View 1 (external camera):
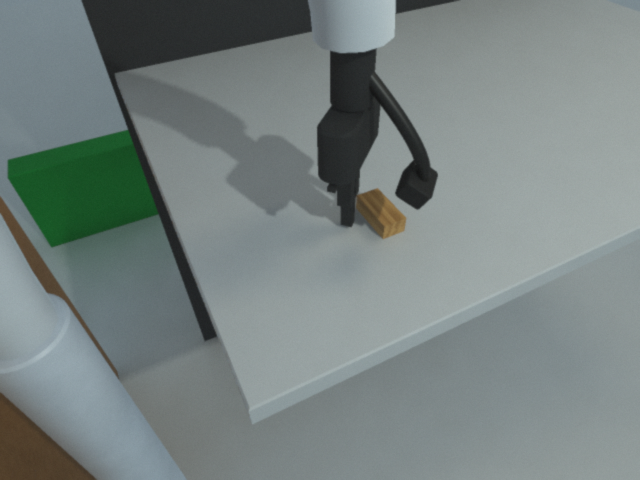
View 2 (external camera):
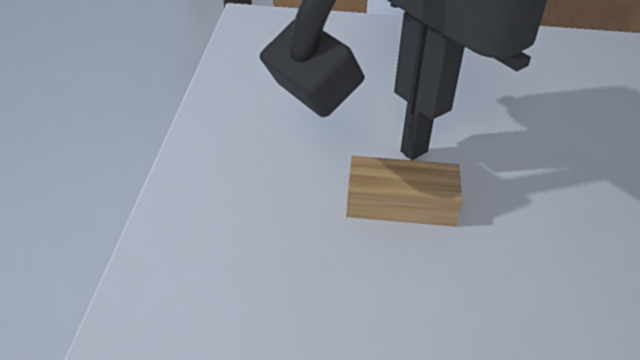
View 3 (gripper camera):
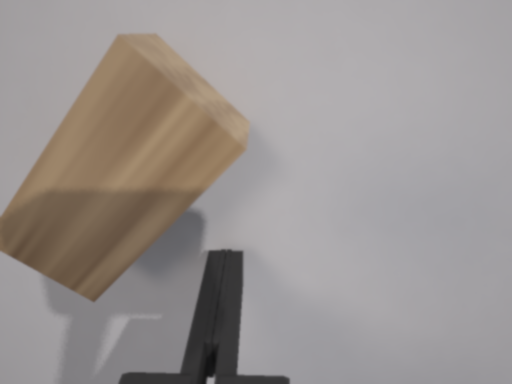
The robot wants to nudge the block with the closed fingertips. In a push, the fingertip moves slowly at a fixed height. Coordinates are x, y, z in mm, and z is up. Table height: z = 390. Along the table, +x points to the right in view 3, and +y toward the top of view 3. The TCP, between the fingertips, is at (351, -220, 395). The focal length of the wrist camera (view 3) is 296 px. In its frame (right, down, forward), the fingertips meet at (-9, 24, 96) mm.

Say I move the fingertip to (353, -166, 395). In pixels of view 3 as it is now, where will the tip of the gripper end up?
(223, 93)

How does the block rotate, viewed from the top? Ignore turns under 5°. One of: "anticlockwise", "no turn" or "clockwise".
anticlockwise

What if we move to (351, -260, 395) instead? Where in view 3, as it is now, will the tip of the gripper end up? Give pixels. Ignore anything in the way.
(231, 342)

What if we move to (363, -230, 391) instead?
(262, 281)
